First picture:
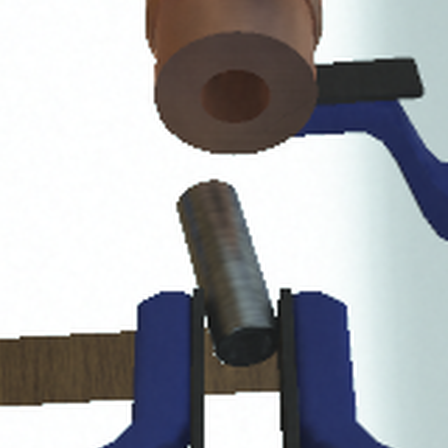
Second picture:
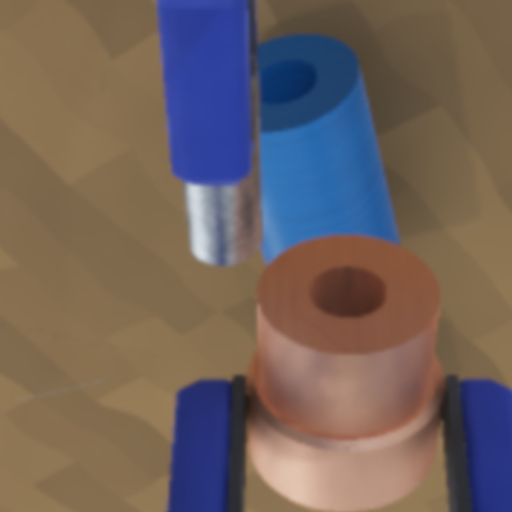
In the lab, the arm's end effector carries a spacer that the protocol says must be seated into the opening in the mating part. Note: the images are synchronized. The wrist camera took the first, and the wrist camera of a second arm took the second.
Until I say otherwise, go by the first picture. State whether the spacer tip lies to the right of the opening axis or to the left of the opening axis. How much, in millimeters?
left, 4 mm

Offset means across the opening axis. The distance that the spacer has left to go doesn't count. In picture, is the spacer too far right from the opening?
No

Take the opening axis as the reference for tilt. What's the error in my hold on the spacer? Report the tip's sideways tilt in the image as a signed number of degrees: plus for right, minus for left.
-12°

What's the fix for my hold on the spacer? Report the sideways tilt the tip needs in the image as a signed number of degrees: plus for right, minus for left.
12°

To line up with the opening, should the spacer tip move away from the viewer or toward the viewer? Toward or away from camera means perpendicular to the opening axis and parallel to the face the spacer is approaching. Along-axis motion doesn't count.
toward

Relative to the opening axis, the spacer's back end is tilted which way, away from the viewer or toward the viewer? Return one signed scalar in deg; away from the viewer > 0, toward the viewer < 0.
0

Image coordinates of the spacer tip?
(207, 202)

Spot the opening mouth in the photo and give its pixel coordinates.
(235, 96)

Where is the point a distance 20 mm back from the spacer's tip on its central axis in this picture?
(243, 325)

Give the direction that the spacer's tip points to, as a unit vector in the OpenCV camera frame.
[-0.19, -0.77, 0.60]

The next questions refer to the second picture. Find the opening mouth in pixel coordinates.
(348, 291)

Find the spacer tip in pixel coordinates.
(225, 235)

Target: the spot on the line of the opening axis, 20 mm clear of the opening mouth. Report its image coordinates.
(354, 131)

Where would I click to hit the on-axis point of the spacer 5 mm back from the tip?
(222, 203)

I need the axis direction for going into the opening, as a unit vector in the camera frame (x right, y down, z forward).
[0.00, 0.69, 0.73]

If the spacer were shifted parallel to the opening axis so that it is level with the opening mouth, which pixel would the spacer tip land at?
(227, 272)

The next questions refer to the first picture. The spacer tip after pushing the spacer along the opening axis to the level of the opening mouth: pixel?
(207, 174)

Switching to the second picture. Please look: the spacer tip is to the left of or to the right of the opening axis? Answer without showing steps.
left

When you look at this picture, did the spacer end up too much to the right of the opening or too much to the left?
left
